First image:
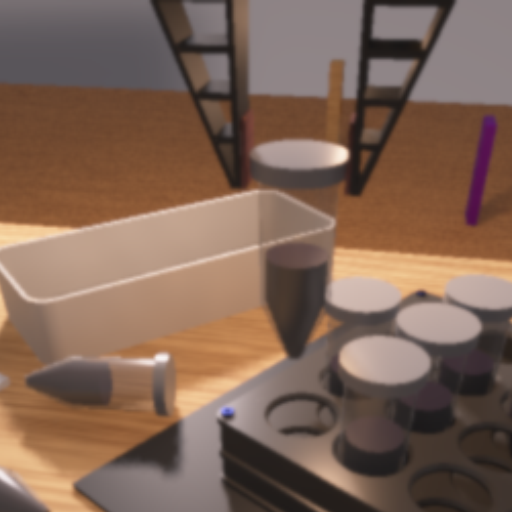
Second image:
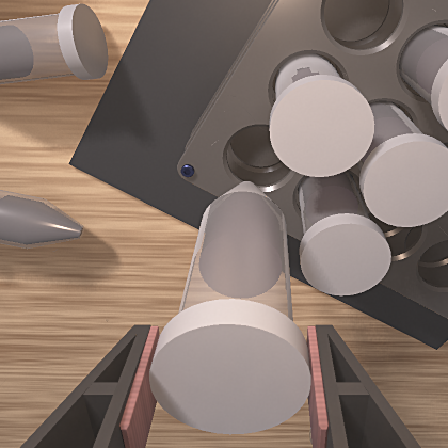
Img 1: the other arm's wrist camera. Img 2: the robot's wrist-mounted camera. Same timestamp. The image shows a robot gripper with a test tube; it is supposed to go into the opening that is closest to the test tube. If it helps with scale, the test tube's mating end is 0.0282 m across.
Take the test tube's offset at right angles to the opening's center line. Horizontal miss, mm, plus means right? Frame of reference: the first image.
-4.7 mm
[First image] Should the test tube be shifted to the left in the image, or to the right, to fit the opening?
It should be shifted to the right.
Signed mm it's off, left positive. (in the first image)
4.7 mm
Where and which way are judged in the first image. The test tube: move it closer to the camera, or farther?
Closer
